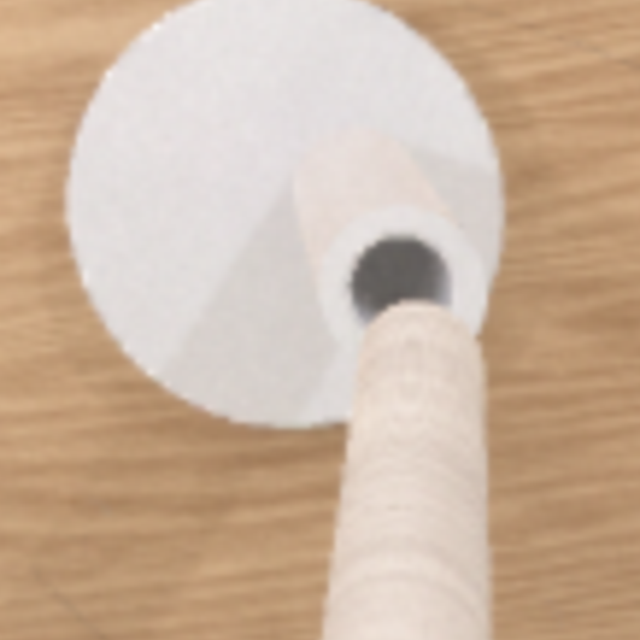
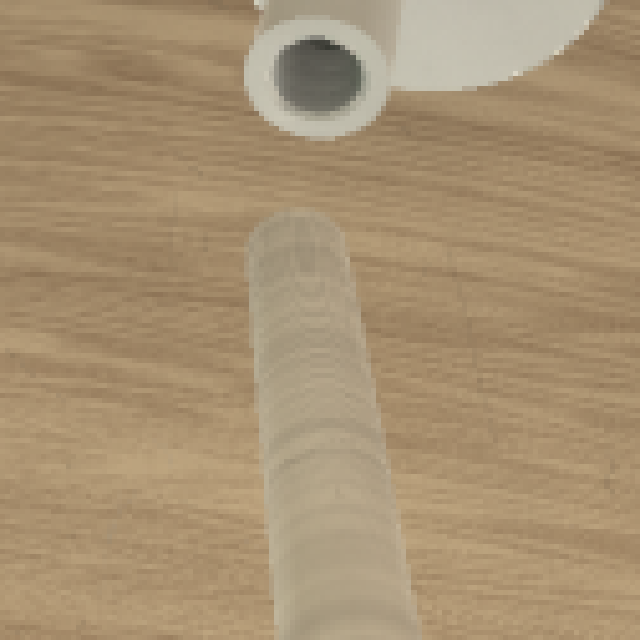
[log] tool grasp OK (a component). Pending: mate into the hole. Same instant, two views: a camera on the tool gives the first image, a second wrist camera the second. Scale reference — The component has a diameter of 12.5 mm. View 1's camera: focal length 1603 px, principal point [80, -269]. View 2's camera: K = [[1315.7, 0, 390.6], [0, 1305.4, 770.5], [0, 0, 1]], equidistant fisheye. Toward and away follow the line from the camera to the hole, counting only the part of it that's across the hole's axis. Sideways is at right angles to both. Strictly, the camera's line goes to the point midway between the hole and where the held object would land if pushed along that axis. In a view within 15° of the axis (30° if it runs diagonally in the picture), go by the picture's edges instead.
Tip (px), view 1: [420, 360]
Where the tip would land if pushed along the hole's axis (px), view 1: [380, 267]
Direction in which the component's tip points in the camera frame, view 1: [0.23, -0.08, 0.97]
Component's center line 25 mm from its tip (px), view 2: [311, 365]
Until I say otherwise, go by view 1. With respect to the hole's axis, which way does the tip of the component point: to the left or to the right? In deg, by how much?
12° right
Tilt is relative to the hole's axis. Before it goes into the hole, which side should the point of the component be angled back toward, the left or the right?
It should be angled back toward the left.
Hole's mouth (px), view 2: [316, 79]
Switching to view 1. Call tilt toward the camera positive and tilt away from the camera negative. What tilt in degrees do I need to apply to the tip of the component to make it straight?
-5°
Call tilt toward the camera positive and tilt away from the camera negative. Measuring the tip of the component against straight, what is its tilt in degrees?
+5°
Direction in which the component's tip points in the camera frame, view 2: [-0.12, -0.80, 0.59]
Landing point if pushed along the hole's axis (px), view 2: [330, 99]
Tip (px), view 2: [296, 251]
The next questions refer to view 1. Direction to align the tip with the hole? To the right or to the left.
Right
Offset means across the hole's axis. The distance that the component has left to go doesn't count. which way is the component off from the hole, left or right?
left
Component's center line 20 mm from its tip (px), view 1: [415, 462]
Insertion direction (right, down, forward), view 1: [0.08, 0.08, 0.99]
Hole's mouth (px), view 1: [402, 290]
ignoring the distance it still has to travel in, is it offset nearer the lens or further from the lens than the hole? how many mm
nearer the lens, 3.7 mm
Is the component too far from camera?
No
